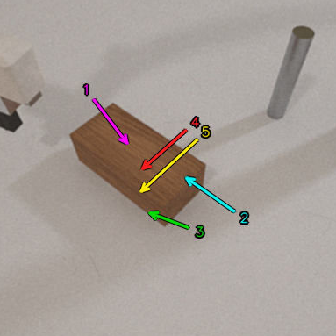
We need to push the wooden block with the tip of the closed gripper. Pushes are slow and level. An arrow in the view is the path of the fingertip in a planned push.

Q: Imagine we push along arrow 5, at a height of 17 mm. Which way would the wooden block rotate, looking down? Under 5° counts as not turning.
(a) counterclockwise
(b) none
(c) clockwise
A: c
